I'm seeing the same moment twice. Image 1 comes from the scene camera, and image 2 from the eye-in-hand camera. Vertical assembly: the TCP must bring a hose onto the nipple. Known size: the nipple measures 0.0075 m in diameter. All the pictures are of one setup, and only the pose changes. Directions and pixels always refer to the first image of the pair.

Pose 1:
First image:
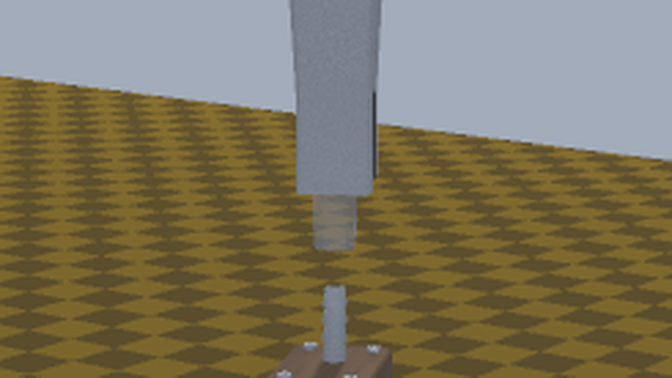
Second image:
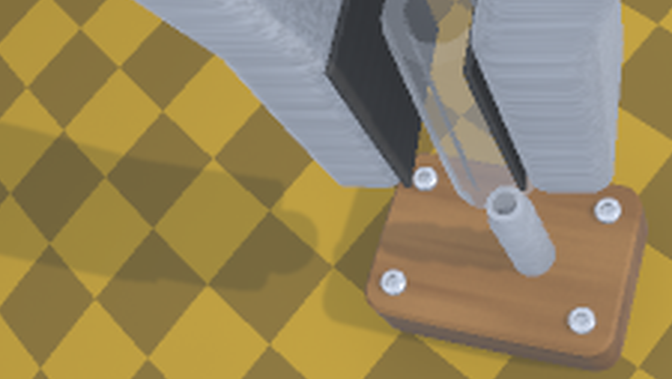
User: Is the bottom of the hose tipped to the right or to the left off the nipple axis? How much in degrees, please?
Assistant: left, 1°
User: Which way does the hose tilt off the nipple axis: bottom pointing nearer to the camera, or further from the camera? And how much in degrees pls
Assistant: nearer, 4°

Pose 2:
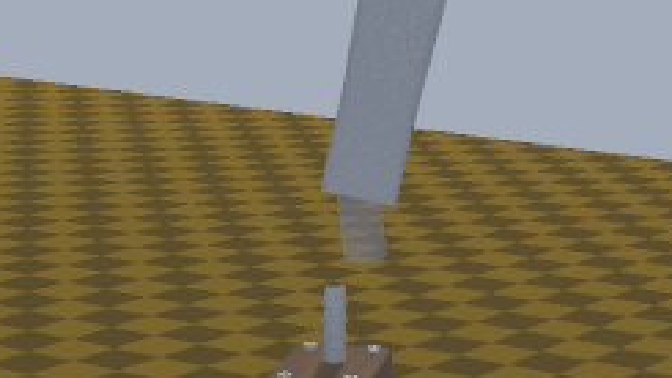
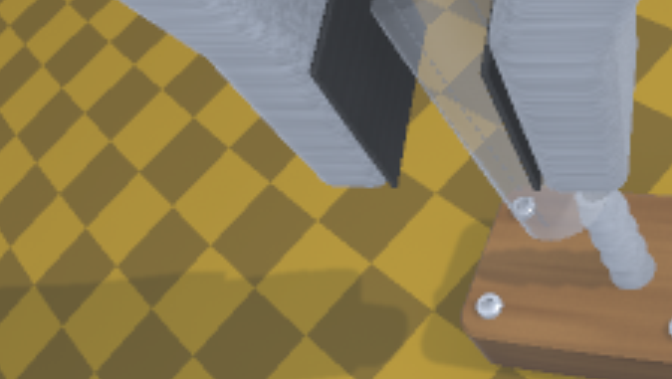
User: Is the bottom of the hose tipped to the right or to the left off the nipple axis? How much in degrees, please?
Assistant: right, 6°
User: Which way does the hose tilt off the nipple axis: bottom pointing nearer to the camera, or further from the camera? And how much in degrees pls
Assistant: further, 9°

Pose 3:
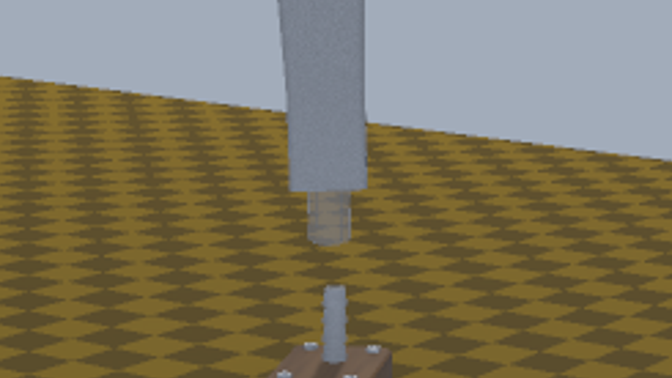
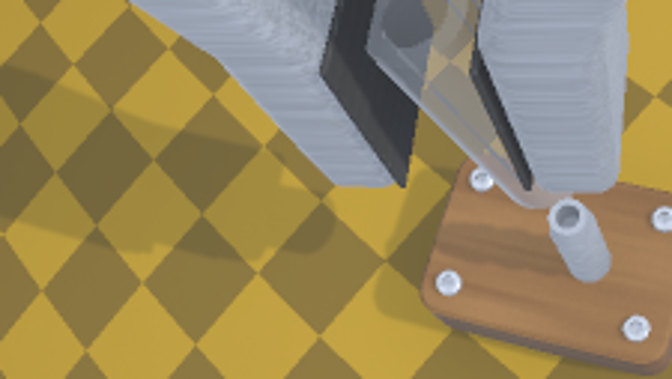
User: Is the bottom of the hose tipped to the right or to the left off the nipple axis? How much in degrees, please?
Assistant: right, 1°
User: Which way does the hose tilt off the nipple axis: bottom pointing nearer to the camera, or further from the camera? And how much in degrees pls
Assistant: further, 10°

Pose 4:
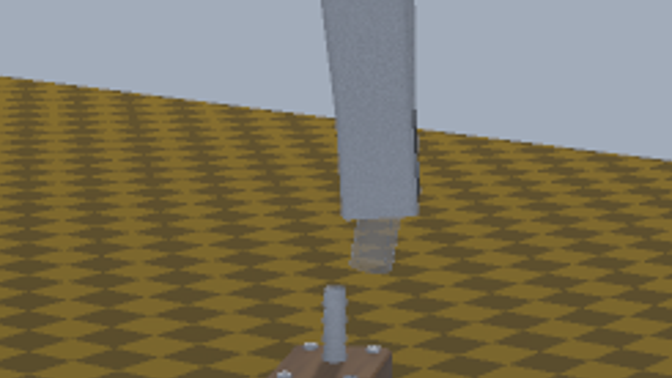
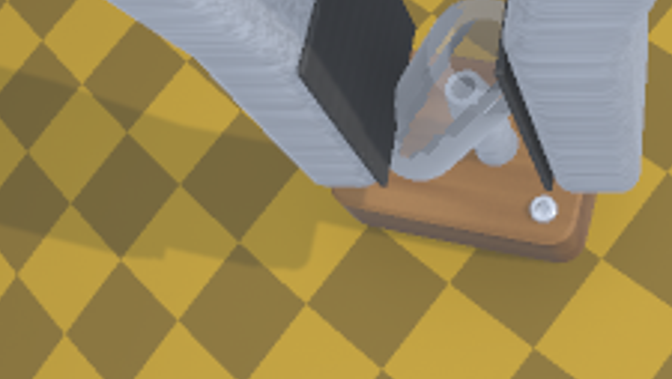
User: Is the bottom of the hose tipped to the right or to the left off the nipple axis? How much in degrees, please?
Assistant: left, 9°
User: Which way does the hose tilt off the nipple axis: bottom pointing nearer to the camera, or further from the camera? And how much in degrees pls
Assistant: nearer, 28°

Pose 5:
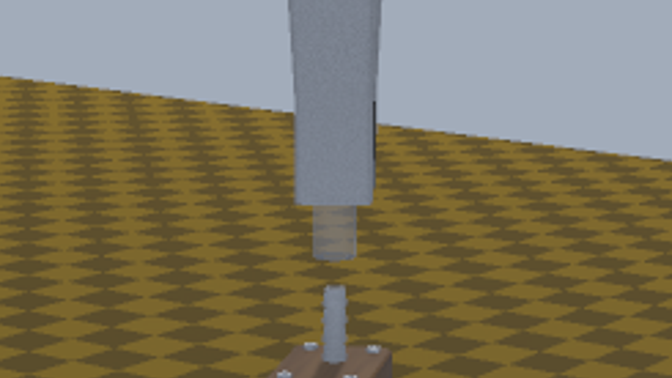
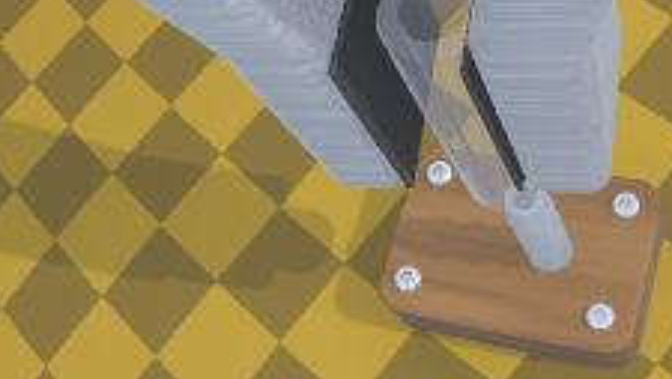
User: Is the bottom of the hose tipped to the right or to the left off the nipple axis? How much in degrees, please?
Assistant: 0°
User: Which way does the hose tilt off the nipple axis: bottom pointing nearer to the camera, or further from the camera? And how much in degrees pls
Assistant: 0°
